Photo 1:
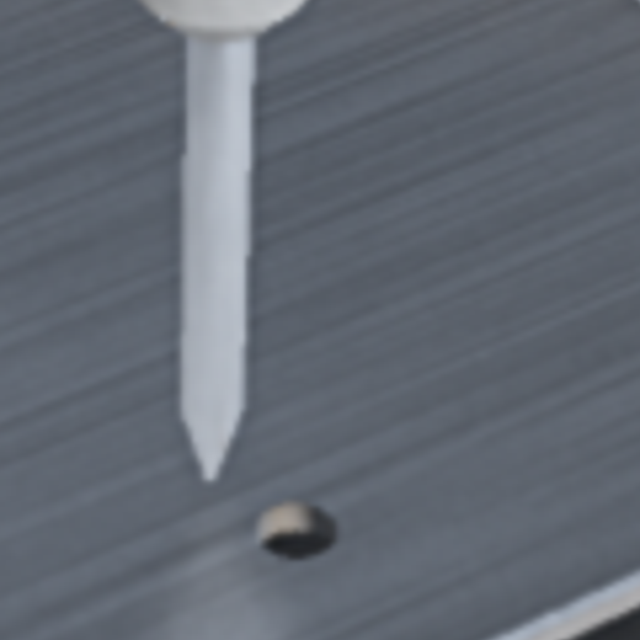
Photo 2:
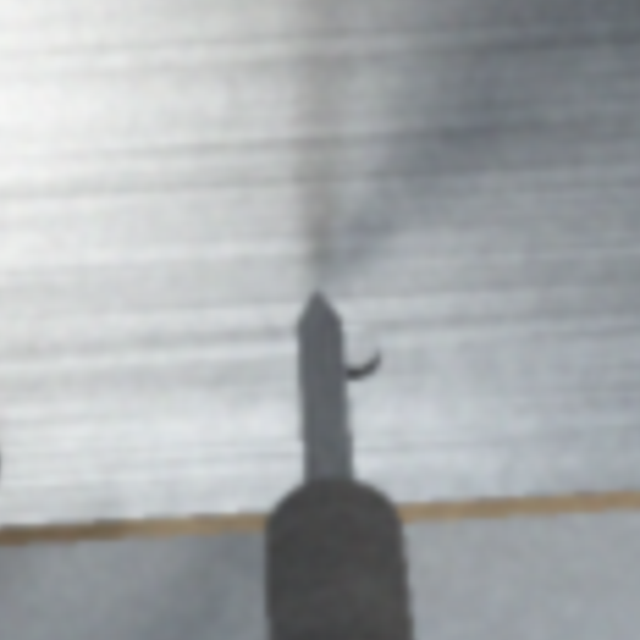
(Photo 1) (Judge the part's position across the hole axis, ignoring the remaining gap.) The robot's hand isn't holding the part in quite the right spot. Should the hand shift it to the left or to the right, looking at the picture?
It should shift it to the right.
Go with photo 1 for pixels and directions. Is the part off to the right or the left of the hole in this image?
The left
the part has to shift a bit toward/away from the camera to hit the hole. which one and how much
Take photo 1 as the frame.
toward, 3.1 mm
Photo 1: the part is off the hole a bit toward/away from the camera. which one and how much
away, 3.1 mm
